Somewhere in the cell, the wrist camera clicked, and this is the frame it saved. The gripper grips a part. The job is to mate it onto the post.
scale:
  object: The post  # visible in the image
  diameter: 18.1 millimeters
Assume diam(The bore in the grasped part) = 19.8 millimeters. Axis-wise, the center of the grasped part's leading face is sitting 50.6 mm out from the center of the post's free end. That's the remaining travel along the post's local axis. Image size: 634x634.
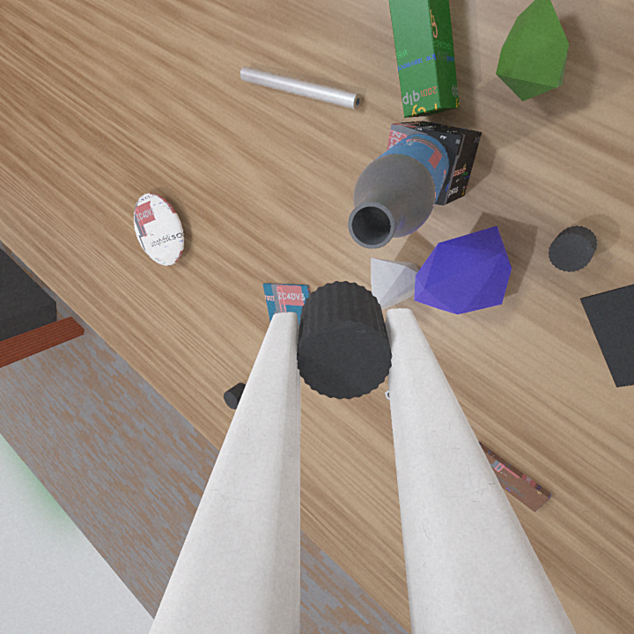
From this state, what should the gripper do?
Tilt the part's rear end 18° to the left, pivoting on its leading end. Move the part 0.003 m to the left and 0.013 m toward the top of the picture. Then push it straight on.

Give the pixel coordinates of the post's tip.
[371, 226]

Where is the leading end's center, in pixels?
[341, 317]

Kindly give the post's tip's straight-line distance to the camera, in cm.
17.5 cm

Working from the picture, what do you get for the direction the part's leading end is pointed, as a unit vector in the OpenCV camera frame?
[0.01, -0.48, 0.87]

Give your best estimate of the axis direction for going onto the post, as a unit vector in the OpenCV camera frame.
[0.31, -0.44, 0.84]

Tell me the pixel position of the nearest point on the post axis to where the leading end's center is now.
[332, 275]

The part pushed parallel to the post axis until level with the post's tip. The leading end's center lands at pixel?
[376, 259]
